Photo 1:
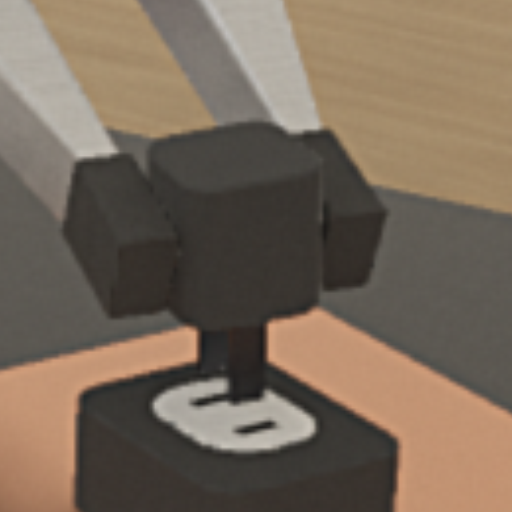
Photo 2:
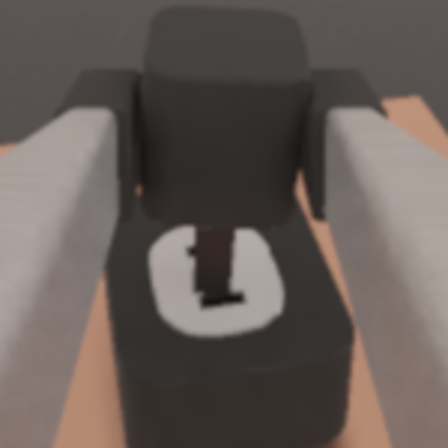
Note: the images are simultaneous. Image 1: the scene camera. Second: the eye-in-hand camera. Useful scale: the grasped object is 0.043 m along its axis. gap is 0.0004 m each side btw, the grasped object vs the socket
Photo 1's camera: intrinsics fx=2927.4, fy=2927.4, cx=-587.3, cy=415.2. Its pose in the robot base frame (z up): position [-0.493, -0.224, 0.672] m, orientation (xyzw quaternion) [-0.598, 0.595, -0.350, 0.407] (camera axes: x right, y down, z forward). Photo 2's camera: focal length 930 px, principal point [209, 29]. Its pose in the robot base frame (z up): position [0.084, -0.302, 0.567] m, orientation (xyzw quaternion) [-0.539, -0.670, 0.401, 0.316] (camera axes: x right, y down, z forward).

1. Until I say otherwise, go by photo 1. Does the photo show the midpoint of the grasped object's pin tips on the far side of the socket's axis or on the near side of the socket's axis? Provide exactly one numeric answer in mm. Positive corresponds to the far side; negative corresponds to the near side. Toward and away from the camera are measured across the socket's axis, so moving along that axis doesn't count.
+3
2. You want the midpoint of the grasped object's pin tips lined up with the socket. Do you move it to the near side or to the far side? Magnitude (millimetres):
near side, 3 mm
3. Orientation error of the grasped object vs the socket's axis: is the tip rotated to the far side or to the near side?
far side
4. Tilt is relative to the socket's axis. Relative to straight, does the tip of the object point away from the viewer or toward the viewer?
away
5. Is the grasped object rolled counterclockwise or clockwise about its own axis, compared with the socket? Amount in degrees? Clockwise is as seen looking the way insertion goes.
clockwise, 12°
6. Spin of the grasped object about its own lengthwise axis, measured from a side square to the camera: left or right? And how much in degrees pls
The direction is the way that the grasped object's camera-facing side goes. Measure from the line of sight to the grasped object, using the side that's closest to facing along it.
right, 24°
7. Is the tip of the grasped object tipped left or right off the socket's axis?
right
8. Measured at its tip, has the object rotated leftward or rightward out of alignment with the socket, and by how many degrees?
Rightward, 2°
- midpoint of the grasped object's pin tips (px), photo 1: [230, 385]
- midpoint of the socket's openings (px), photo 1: [233, 413]
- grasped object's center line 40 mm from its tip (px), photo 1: [233, 172]
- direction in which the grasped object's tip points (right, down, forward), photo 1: [0.12, 0.88, 0.47]
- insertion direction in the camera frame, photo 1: [0.07, 0.90, 0.42]
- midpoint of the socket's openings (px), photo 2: [214, 273]
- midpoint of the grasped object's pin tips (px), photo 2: [211, 267]
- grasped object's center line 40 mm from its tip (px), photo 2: [225, 59]
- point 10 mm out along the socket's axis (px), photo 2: [214, 229]
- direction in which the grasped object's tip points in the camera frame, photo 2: [-0.05, 0.90, 0.44]
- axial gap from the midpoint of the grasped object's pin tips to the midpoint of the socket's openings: 4 mm
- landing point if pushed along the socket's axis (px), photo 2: [211, 285]
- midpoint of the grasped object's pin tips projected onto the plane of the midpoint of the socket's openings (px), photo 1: [229, 406]
